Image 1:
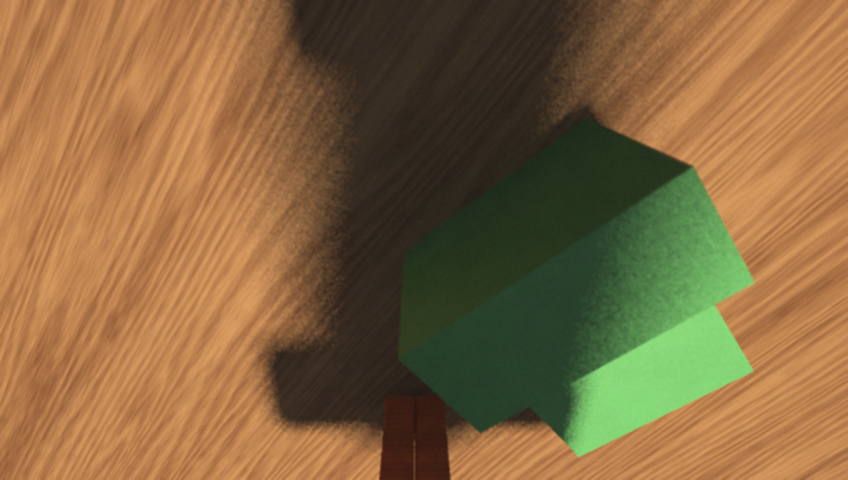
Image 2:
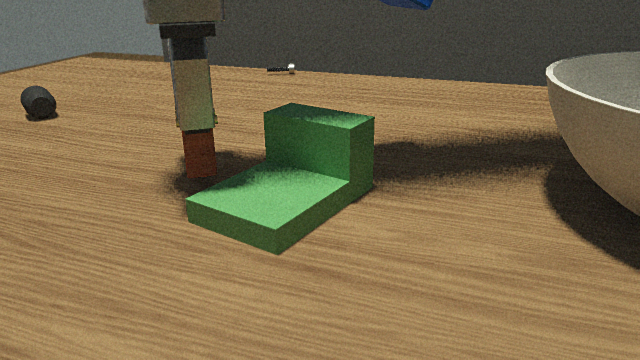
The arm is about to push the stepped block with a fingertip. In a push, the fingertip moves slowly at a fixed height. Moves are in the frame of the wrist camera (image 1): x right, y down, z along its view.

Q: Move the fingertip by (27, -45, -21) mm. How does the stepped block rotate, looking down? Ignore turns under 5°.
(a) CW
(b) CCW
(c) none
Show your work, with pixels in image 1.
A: The push goes from (414, 414) to (516, 276).
In image 1, it goes mostly up.
The center of mass is at (570, 301). Projected to the push's height, it's at (558, 282).
The push's line passes left of the center of mass.
Pushing up, left of the center of mass, turns it clockwise.
Answer: a
